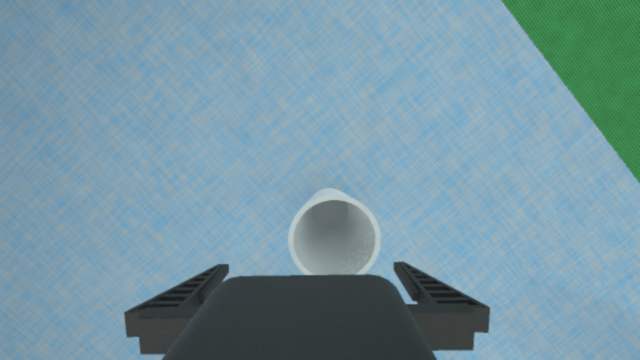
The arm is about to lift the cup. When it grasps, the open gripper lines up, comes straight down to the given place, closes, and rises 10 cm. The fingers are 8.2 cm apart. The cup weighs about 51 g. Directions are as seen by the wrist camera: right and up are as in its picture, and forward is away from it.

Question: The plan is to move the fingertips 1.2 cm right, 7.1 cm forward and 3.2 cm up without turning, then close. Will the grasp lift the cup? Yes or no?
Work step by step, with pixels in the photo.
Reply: Open fingertips: [276, 195] and [383, 194]
Their height above the table: 6.5 cm
Way in: clear.
The fingers overlap it by 2.8 cm from their tips.
They meet a corner or a slope.
That's too steep for friction to hold.
Answer: No
